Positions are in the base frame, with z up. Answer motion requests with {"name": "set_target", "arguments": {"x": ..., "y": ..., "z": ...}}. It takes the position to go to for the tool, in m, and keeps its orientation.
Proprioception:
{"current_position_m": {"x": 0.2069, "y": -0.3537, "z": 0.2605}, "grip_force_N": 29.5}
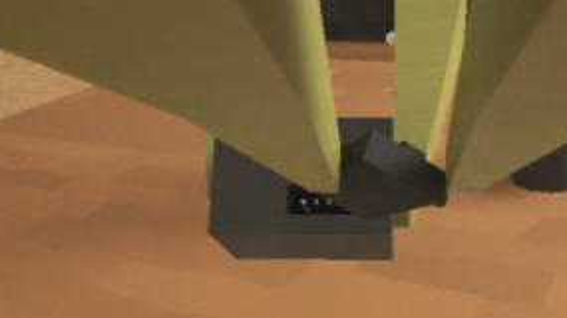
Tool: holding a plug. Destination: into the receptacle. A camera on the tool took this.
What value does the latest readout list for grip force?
29.5 N
